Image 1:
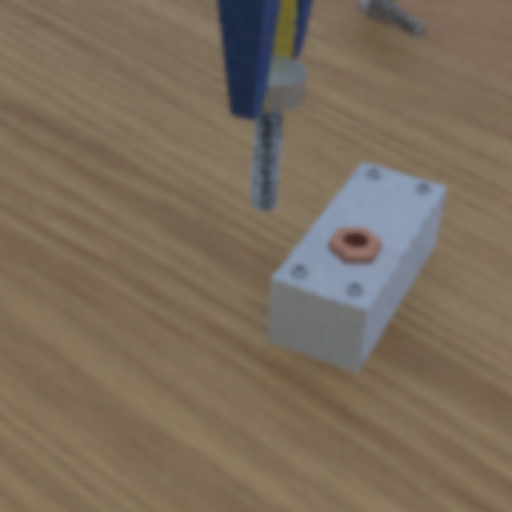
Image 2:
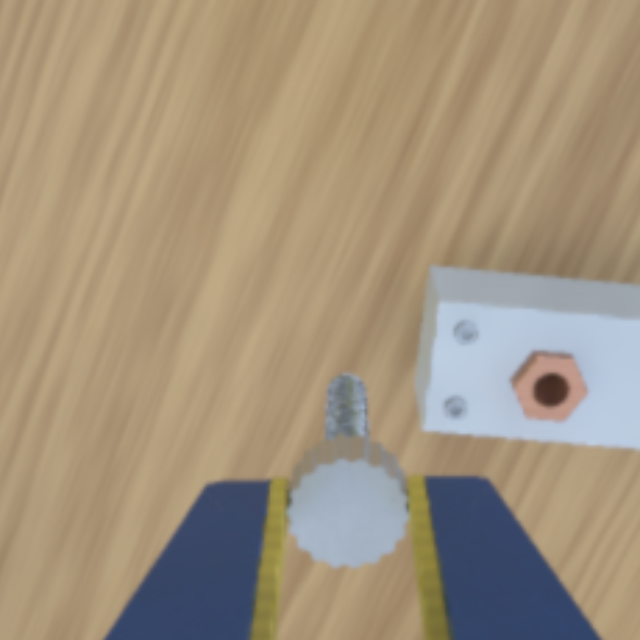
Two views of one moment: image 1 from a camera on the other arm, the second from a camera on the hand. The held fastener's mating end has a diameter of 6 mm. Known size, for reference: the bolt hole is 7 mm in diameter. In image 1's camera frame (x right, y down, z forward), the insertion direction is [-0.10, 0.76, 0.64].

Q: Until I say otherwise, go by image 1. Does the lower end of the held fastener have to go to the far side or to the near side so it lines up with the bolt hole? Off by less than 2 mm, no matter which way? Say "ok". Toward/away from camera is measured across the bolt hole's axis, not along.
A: far side
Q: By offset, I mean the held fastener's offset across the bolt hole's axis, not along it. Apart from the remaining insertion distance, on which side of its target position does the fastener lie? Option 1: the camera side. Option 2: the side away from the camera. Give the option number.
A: 1
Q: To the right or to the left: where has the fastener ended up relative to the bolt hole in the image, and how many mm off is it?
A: To the left, 23.1 mm
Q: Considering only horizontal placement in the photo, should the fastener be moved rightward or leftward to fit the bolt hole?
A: It should be moved rightward.
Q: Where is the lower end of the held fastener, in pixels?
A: x=263, y=204
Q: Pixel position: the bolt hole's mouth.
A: x=356, y=239
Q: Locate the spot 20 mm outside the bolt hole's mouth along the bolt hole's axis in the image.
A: x=364, y=175
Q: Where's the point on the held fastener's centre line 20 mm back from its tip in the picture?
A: x=268, y=125
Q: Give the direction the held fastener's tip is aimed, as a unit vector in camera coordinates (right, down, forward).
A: [-0.10, 0.76, 0.64]
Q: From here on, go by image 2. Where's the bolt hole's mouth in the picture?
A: x=551, y=390
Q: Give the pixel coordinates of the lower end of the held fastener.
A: x=346, y=391
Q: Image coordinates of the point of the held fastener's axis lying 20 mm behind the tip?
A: x=347, y=458
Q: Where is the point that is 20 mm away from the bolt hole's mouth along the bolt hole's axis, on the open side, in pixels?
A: x=576, y=443
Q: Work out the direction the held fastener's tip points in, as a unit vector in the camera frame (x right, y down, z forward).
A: [-0.02, -0.24, 0.97]
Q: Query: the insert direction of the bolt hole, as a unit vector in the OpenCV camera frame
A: [-0.02, -0.24, 0.97]
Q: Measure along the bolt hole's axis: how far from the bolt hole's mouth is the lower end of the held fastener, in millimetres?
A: 30.2 mm
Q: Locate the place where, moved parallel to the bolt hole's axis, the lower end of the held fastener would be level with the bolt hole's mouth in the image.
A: x=345, y=317
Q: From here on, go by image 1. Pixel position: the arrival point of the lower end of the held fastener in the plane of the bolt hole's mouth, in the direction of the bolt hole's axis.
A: x=256, y=310
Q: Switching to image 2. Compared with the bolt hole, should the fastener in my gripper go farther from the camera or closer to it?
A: It should go farther from the camera.
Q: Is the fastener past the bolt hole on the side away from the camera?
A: No
